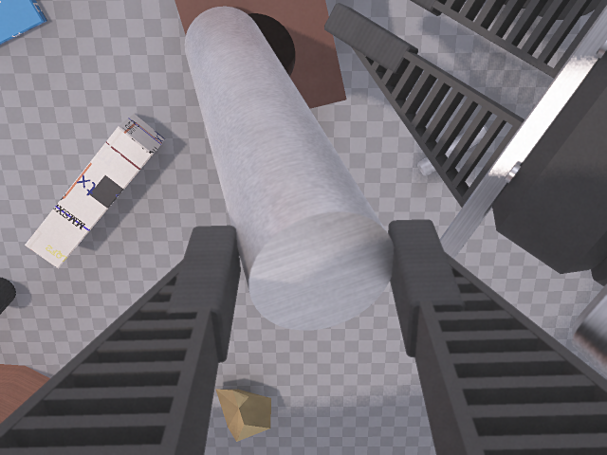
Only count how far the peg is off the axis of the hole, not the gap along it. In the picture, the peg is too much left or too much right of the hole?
Too much left

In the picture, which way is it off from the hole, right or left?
left

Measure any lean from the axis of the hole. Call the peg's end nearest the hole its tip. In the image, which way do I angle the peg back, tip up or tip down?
Tip down

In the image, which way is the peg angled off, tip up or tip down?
Tip up

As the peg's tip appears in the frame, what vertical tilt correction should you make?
Tip tilted down

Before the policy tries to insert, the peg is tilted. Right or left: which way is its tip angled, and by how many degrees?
Left, 14.5 degrees

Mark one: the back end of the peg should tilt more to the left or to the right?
left

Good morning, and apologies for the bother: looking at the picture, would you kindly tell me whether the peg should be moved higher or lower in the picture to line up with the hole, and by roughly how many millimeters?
Lower, by 3.6 mm
